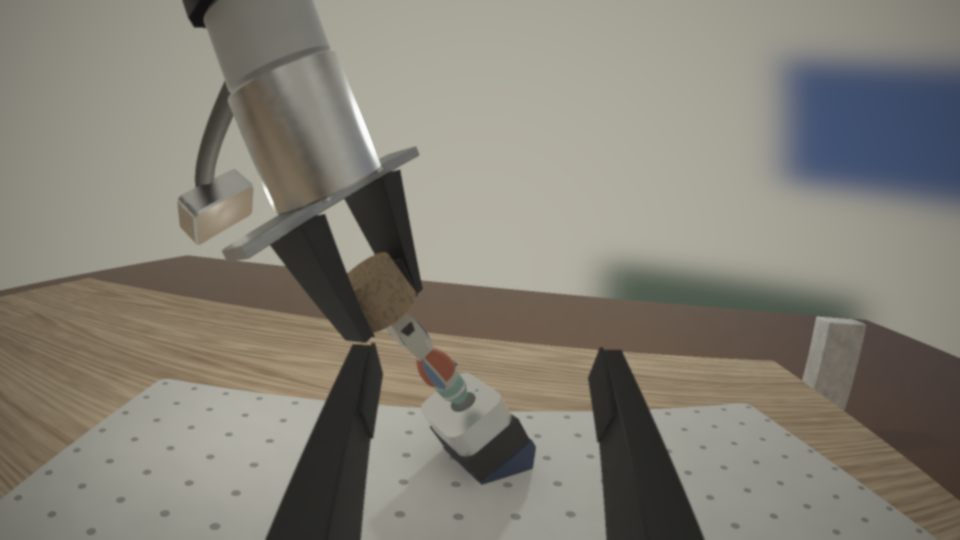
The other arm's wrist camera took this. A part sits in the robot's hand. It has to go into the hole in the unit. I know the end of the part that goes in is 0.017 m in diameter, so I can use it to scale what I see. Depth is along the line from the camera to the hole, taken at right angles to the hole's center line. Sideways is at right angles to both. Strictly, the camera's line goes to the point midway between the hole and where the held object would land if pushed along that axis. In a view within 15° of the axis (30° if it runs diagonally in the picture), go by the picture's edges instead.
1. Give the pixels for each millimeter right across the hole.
1.6
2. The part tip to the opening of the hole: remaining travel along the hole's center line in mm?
8.4 mm
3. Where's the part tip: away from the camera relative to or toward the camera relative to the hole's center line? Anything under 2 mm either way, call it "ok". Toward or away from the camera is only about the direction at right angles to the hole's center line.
Toward
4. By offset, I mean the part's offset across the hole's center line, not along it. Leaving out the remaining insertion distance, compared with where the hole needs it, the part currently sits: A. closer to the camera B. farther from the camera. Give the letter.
A
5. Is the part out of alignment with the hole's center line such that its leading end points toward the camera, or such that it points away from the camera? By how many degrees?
0°
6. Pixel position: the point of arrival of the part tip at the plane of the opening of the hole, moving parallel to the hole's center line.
(466, 406)
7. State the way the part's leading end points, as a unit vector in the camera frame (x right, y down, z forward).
[0.49, 0.76, 0.43]
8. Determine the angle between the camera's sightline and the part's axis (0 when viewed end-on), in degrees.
53°
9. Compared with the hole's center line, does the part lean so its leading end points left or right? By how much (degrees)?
Right, 7°
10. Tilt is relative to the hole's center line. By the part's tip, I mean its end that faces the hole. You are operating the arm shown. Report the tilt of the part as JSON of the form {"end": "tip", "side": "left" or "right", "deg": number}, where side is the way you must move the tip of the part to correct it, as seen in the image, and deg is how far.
{"end": "tip", "side": "left", "deg": 7}
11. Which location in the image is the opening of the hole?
(463, 401)
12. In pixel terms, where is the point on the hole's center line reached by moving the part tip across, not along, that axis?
(457, 392)
